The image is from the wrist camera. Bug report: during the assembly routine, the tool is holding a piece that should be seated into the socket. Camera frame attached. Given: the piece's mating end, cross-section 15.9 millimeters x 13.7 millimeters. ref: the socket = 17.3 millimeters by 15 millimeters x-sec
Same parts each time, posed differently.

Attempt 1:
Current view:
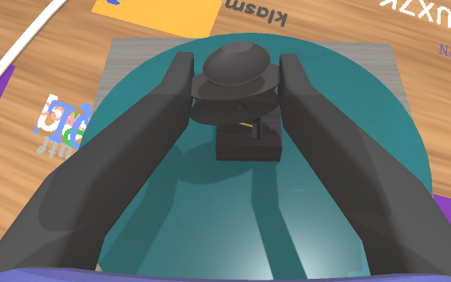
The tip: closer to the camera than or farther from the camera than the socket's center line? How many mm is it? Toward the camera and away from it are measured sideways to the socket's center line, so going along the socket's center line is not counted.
3 mm closer
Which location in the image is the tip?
[234, 119]
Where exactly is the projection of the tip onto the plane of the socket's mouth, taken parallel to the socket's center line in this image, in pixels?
[234, 129]
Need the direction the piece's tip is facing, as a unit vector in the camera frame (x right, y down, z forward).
[-0.02, 0.59, 0.81]

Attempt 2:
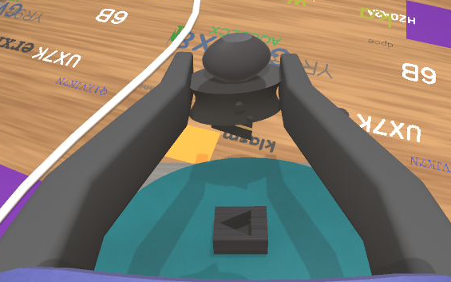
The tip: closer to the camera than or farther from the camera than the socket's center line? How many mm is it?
10 mm closer
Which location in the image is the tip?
[235, 125]
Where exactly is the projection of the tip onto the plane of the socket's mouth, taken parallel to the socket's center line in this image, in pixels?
[237, 238]
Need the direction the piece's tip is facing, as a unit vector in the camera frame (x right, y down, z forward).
[-0.01, 0.71, 0.71]
